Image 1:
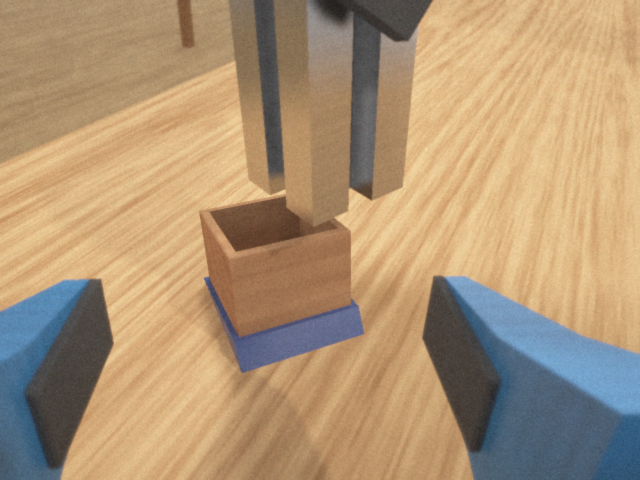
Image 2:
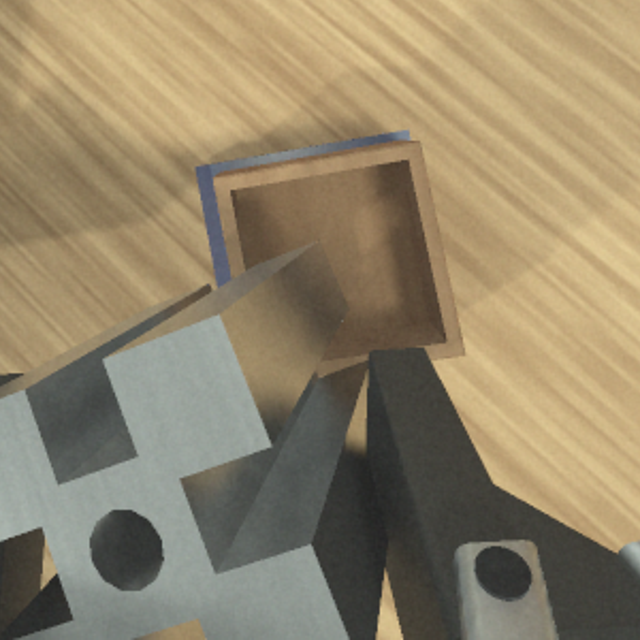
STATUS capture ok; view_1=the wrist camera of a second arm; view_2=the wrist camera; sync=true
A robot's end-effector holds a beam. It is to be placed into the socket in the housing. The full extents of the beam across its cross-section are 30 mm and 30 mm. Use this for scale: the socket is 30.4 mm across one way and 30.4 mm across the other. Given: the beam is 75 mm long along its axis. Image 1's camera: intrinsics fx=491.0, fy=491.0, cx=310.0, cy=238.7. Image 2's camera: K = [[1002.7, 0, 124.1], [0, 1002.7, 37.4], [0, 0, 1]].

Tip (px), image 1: (324, 183)
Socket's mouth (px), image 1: (270, 219)
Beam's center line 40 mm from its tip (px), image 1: (322, 27)
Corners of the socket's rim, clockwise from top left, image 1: (208, 211), (297, 193), (338, 228), (235, 252)
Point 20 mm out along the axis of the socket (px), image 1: (265, 154)
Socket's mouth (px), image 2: (336, 264)
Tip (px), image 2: (269, 367)
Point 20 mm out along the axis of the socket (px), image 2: (344, 282)
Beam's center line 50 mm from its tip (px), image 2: (195, 461)
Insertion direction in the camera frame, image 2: [0.15, 0.09, 0.99]
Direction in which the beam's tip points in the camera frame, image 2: [0.30, 0.11, 0.95]
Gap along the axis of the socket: 14 mm
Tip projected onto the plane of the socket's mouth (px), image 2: (269, 348)
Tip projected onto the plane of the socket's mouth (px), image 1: (325, 228)
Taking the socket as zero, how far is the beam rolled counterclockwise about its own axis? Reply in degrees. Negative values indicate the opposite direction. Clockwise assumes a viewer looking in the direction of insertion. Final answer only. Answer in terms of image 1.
12
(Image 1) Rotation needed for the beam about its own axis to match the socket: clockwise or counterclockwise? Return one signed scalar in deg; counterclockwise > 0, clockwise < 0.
-12
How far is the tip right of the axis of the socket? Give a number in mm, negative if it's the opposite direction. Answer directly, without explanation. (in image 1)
16
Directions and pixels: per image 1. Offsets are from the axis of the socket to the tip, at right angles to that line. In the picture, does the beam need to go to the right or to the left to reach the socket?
It needs to go to the left.
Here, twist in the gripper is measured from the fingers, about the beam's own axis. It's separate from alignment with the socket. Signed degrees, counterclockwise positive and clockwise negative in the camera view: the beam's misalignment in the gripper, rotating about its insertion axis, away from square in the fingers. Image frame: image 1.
18°
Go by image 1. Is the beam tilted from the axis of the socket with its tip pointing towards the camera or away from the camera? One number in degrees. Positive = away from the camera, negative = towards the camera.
9
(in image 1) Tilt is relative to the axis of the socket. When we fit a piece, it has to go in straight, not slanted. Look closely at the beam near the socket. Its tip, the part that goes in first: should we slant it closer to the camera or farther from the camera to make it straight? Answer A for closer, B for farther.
A
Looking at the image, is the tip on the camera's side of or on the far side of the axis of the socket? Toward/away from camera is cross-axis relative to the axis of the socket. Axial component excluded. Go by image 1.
Camera's side
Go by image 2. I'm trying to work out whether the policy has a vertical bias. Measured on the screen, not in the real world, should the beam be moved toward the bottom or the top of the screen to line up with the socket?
Top
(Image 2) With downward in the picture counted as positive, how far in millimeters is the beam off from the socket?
+14 mm
